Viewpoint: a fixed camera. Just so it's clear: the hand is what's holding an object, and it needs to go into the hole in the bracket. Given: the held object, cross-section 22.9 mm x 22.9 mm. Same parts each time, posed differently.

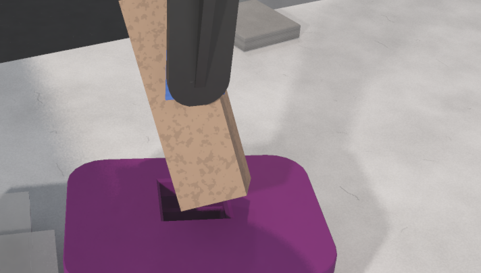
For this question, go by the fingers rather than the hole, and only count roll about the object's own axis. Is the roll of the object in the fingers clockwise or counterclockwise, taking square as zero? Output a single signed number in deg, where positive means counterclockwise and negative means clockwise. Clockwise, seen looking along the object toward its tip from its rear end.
-12
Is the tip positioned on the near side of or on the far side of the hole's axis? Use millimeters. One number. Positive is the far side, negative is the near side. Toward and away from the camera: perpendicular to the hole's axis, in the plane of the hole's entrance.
-9.3
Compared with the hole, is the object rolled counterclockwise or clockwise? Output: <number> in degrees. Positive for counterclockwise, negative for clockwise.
-11
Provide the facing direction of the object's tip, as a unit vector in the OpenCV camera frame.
[0.26, 0.94, 0.21]
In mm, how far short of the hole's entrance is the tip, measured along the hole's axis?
9.1 mm

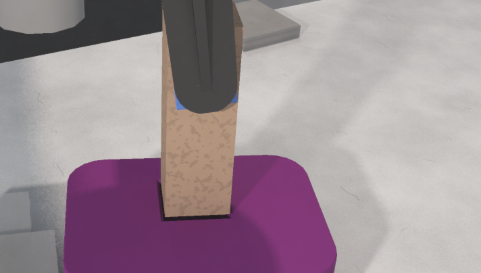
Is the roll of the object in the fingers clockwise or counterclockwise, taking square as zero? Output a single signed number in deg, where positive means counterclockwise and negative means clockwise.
0
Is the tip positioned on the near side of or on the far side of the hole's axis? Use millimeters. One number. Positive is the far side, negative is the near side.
0.0
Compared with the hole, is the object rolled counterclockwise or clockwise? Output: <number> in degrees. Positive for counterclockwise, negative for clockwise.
0
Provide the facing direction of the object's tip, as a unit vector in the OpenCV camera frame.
[-0.08, 0.83, 0.55]
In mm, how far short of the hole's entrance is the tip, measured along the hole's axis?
0.8 mm

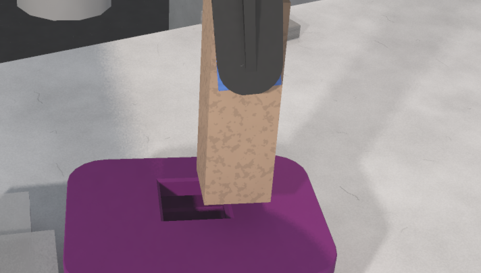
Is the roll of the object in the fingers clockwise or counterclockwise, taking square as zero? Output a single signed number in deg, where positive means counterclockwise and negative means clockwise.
2
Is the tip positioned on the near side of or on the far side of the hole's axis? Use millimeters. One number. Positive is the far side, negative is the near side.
-5.4
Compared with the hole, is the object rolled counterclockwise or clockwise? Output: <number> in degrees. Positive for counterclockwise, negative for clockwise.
0
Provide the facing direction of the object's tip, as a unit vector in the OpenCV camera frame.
[-0.08, 0.85, 0.53]
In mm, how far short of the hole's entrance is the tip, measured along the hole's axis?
10.6 mm
